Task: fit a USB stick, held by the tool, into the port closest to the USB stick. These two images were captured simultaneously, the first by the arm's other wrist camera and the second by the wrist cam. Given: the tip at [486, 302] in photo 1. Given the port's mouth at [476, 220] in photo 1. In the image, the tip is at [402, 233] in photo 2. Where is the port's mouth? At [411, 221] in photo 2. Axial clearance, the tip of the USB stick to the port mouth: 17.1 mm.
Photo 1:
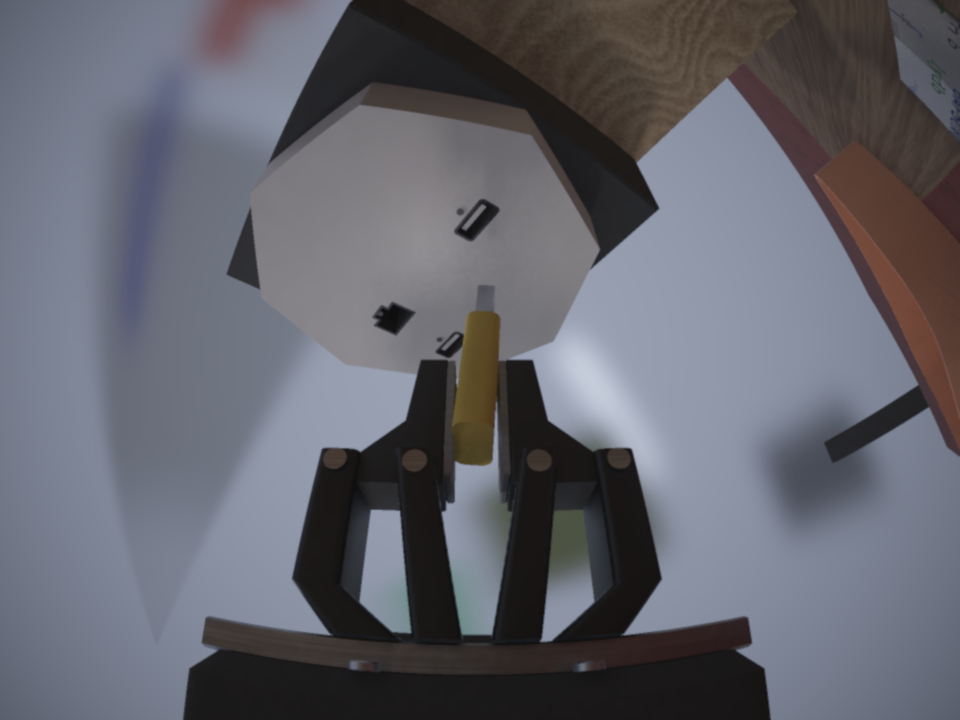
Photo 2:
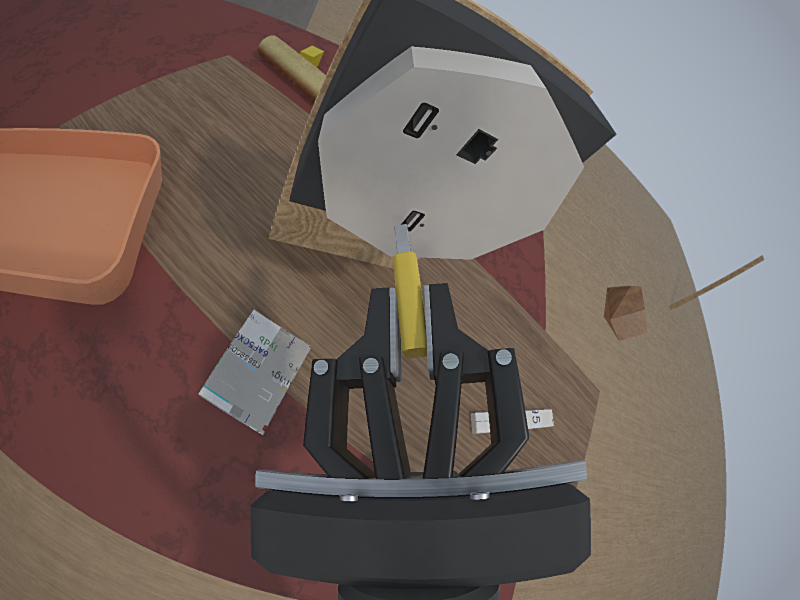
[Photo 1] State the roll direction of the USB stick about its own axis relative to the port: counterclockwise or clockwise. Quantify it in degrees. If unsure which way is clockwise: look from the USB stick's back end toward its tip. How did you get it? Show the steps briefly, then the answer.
Across its tip, its midline runs from [477, 302] to [494, 303]
Matched to the port, that would run from [479, 298] to [493, 306]
So it's rolled about 35° counterclockwise
=> 35° counterclockwise
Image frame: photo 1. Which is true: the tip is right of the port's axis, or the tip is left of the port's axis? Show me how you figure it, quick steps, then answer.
Tip at [486, 302], port at [476, 220]
Gap along the axis ≈ 17.1 mm
Pushed straight in, it lands at [485, 261]
Its miss has a component of 9.3 px right
Scale that way ≈ 3.58 px/mm
Offset = 9.3 / 3.58 = 2.6 mm
=> Right
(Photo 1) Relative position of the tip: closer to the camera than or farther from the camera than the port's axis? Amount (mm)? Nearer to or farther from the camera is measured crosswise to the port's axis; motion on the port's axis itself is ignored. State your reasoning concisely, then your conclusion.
Photo 1: tip at [486, 302], port at [476, 220]
Photo 2: tip at [402, 233], port at [411, 221]
Let g be the gap along the axis, d the offset away from photo 1's camera, and s the offset to the right in photo 1
s ≈ 2.6 mm
In photo 1 it looks 21.6 mm out along the axis: 0.57 g + 0.82 d - 0.01 s = 21.6
In photo 2 it looks 4.2 mm out along the axis: 0.77 g - 0.63 d + 0.05 s = 4.2
Solving: g = 17.1 mm, d = 14.5 mm
=> 14.5 mm farther
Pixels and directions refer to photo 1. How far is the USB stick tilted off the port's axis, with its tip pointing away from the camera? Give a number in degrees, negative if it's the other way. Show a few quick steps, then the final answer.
If it were straight, the USB stick would be seen about 44° from end-on
It's seen about 39° from end-on
Its back end leans 44 - 39 = 5° closer to the camera, so its tip points farther from the camera
=> +5
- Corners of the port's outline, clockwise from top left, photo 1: [482, 200], [497, 209], [470, 239], [456, 231]
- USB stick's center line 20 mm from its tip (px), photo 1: [481, 355]
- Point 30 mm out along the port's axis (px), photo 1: [475, 297]
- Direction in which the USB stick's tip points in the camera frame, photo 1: [0.07, -0.70, 0.71]
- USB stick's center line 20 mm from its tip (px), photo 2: [408, 281]
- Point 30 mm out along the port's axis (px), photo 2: [414, 281]
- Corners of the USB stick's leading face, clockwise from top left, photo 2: [394, 225], [406, 223], [409, 240], [398, 241]
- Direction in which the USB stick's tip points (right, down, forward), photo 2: [-0.10, -0.93, 0.36]
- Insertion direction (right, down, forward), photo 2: [-0.02, -0.89, 0.45]
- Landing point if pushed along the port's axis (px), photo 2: [401, 199]
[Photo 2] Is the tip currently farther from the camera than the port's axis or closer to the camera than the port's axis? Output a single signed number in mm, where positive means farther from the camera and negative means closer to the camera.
-14.2
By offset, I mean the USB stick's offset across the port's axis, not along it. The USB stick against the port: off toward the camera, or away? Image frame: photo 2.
toward the camera
